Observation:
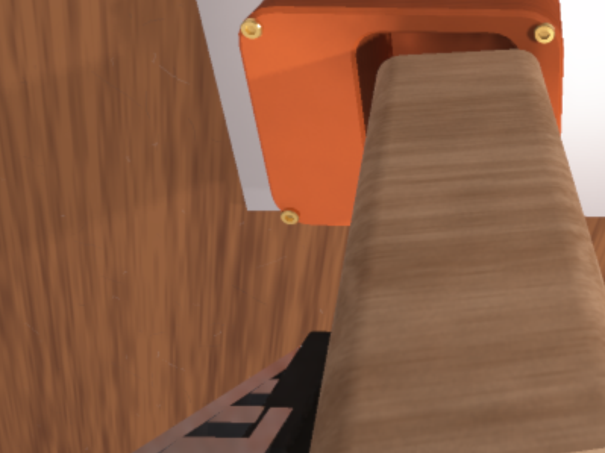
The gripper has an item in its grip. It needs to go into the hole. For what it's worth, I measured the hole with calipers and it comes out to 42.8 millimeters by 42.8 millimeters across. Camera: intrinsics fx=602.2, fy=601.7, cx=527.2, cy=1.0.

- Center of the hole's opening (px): (439, 104)
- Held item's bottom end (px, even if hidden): (461, 118)
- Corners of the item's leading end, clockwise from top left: (378, 57), (537, 49), (534, 172), (391, 183)
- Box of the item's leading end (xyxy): [378, 49, 537, 183]
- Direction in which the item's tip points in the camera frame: [-0.13, -0.41, 0.90]
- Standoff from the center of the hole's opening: 6 mm
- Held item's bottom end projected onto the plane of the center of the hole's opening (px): (464, 104)
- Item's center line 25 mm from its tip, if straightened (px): (448, 185)

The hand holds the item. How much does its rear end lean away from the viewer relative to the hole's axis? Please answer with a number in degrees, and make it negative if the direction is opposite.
-2

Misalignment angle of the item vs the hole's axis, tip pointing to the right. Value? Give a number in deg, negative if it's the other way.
-8

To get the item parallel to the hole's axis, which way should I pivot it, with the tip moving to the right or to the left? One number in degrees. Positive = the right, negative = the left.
+8

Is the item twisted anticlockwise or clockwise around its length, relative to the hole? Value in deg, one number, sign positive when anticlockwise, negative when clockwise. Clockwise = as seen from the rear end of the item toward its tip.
0

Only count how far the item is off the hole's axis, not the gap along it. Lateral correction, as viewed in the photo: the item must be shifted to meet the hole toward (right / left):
Left

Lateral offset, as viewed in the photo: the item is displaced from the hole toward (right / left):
Right

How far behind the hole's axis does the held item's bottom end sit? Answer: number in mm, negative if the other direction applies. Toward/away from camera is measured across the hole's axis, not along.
-2
